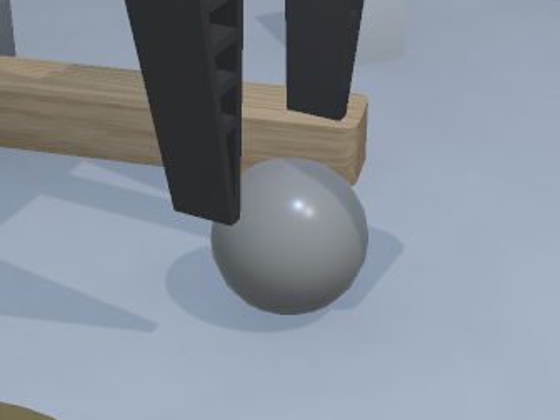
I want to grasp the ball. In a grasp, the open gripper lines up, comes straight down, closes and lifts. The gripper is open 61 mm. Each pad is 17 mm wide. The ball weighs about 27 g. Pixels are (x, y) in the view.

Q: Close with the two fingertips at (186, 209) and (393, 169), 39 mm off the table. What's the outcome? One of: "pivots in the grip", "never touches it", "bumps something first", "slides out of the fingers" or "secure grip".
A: slides out of the fingers
